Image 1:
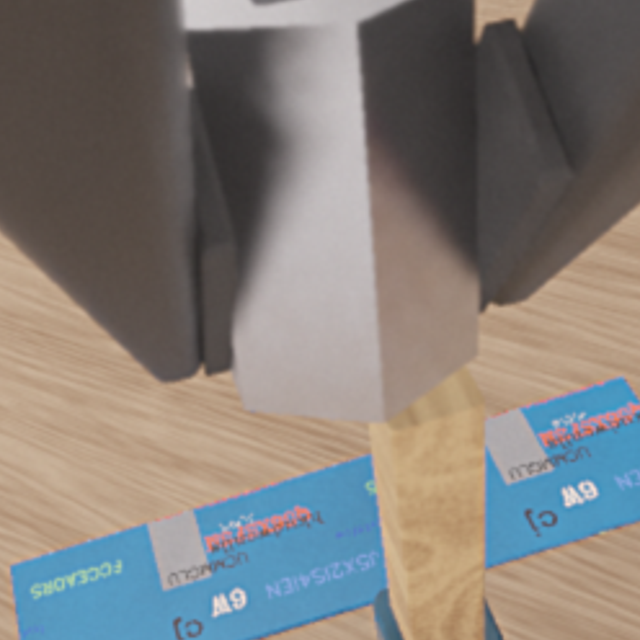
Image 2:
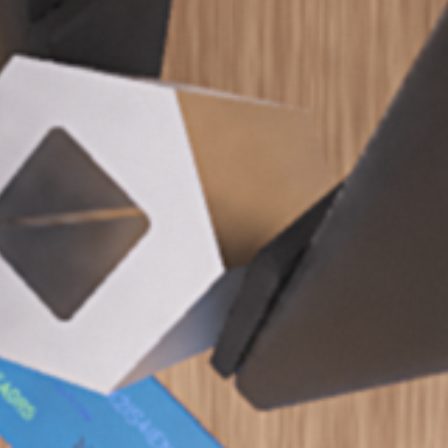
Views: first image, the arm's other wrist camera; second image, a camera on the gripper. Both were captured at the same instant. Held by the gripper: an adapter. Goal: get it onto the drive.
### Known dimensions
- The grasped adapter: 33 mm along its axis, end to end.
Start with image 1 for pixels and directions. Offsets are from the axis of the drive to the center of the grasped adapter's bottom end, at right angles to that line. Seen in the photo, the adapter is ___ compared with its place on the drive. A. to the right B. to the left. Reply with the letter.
B

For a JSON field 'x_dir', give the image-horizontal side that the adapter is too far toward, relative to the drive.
left

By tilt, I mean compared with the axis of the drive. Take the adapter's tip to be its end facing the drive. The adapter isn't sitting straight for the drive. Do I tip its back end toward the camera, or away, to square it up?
Toward

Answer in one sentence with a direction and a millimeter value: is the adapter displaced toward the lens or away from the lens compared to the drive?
It is displaced 3.7 mm toward the lens.

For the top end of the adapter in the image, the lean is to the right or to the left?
right

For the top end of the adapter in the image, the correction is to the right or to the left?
left

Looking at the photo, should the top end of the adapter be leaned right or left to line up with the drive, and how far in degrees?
Left, 1.5°
